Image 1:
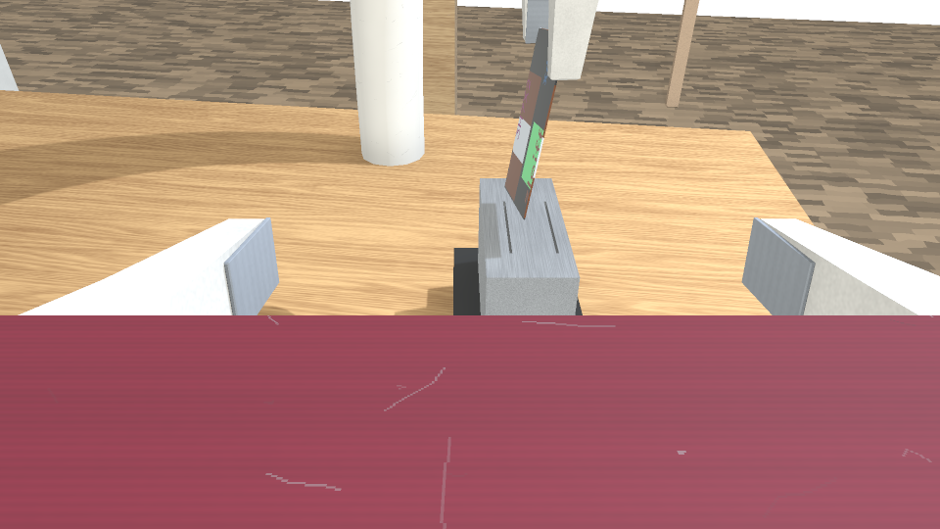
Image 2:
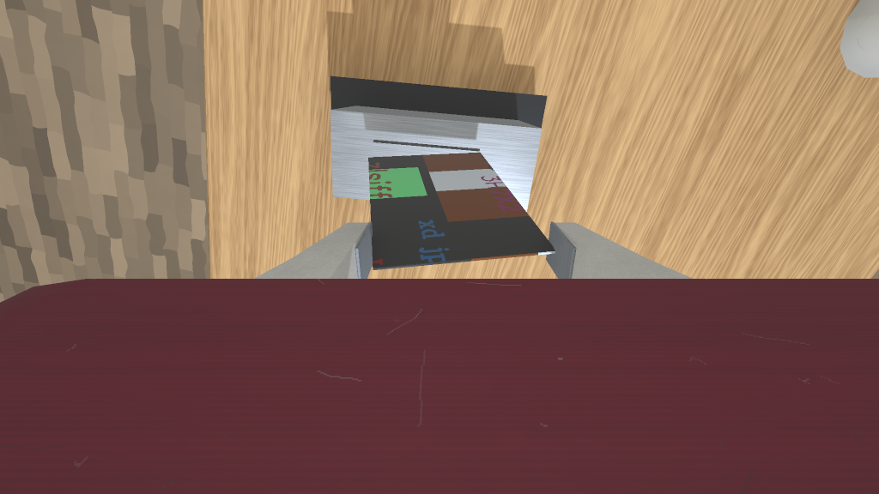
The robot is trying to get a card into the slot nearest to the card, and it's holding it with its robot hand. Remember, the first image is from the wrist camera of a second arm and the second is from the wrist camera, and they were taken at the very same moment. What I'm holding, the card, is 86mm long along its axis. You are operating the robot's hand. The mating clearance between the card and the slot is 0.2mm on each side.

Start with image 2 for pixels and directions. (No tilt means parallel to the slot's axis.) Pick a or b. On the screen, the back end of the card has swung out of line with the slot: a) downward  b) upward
a

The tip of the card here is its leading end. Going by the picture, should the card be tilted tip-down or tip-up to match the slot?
tip-down

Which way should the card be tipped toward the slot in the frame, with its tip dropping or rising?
dropping

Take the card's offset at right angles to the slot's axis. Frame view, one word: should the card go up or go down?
up

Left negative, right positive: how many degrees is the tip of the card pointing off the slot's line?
-10°

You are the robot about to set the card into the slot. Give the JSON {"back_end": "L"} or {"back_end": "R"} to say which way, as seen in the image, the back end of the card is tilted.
{"back_end": "R"}

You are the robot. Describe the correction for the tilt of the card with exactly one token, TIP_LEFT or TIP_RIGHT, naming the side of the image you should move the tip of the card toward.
TIP_RIGHT

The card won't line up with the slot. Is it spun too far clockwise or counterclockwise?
It's spun 5° too far counterclockwise.

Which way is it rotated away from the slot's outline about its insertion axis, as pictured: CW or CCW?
CCW

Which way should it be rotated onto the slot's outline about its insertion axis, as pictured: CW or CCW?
CW
